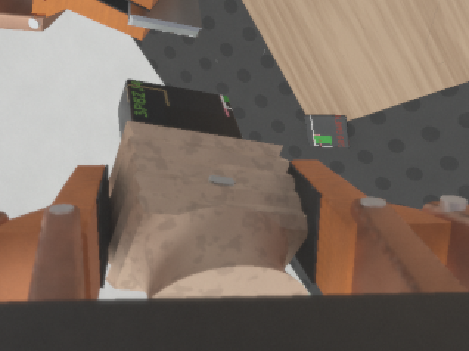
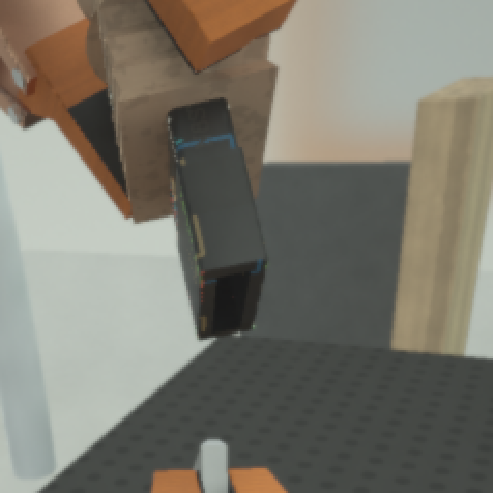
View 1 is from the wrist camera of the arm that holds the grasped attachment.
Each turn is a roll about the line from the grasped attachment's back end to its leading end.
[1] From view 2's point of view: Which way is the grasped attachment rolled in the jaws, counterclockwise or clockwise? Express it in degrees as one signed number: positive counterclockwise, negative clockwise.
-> 17
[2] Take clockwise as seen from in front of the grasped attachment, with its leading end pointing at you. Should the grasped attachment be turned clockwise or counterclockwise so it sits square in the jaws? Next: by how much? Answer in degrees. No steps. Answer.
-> clockwise, 17°
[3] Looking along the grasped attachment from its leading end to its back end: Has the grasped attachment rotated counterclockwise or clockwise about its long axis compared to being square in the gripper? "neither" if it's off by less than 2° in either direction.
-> counterclockwise
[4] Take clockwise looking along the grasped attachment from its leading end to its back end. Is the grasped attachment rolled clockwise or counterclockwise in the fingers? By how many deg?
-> counterclockwise, 17°
